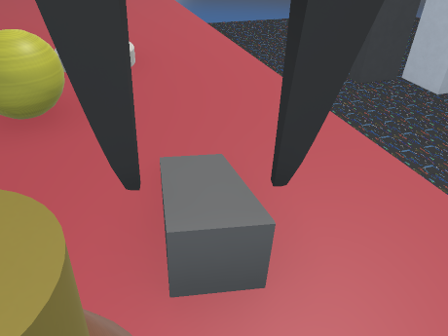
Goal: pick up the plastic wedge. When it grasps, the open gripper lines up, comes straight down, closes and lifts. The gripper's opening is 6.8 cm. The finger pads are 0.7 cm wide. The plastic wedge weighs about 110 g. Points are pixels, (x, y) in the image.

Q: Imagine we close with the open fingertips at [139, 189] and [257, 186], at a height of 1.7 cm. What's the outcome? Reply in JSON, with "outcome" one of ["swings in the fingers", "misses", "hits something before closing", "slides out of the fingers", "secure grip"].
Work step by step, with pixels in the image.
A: Way in: clear.
The fingers overlap it by 0.7 cm from their tips.
Width at the pads: 4.5 cm
Once gripped, the pads press on it about 5° from head-on.
Weight: about 110 g
Center of mass: [206, 212], 1.8 cm horizontally from the middle of where it's gripped
The pads can hold that.
Answer: {"outcome": "secure grip"}
